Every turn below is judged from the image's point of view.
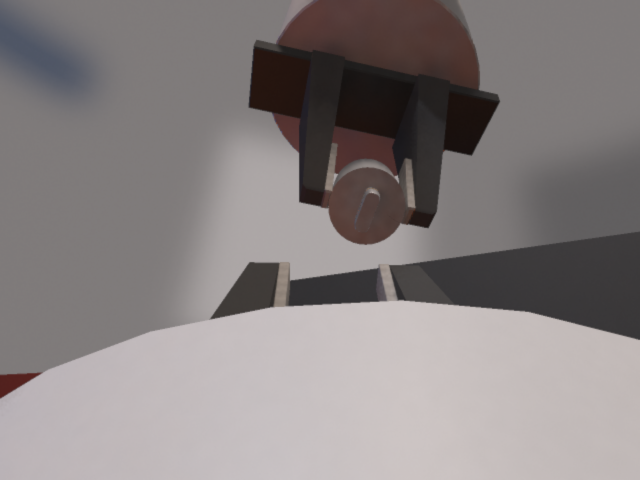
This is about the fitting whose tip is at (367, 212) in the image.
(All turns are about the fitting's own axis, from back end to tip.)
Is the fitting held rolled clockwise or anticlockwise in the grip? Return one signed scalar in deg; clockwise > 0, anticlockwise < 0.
7
